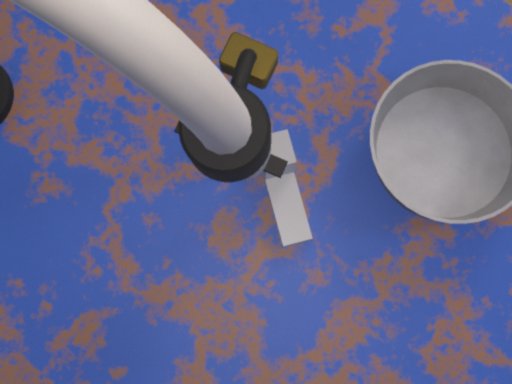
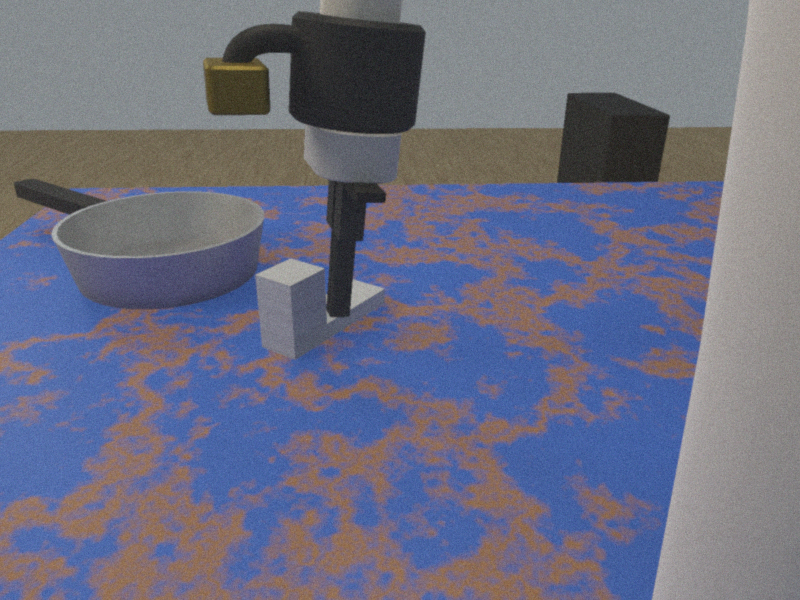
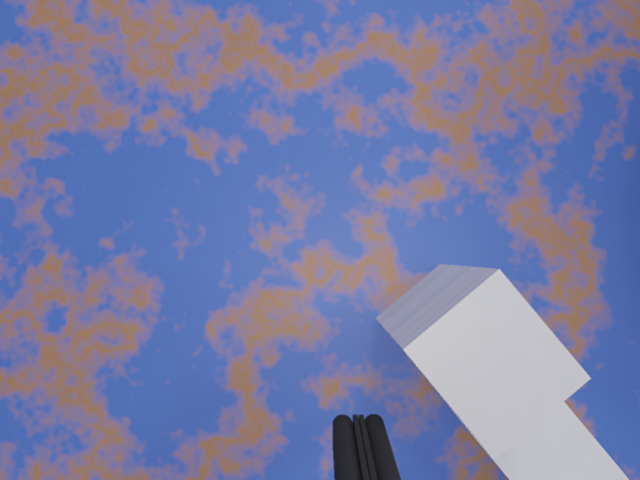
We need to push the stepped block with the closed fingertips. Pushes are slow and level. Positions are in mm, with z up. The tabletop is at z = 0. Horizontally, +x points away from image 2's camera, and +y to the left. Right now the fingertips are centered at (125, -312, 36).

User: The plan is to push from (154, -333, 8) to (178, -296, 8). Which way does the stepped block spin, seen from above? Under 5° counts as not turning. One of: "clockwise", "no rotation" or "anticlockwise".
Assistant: anticlockwise
